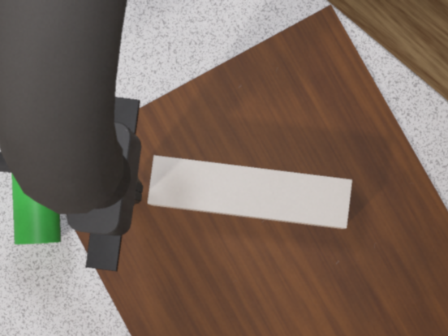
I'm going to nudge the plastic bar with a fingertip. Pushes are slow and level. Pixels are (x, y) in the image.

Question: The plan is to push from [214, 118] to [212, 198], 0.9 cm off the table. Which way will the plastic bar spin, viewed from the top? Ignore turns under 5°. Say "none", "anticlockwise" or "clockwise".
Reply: anticlockwise

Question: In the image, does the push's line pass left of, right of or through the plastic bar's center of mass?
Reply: Left of it

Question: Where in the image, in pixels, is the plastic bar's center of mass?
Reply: [249, 192]
